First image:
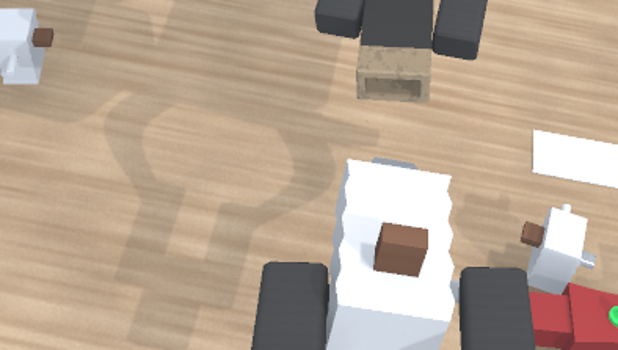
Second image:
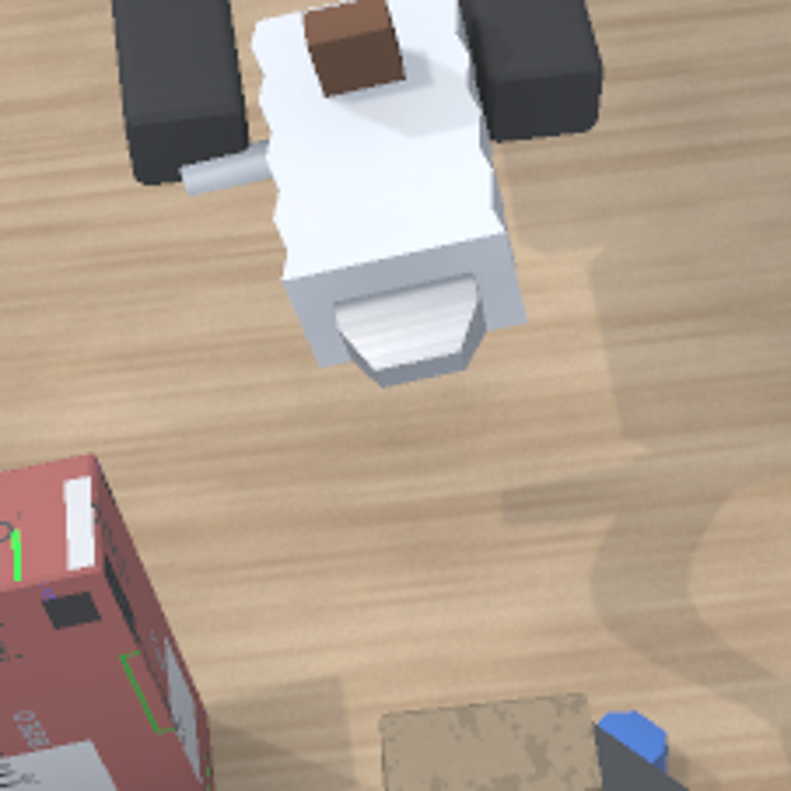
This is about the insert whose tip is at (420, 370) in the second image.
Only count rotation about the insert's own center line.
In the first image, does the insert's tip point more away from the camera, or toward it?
Away
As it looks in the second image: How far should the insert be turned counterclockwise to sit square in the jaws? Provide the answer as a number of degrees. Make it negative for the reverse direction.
-10.5
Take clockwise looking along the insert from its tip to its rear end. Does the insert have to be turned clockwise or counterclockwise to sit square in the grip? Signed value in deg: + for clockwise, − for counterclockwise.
10.5
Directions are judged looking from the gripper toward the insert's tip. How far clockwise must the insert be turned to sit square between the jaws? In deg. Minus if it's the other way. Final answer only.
-10.5
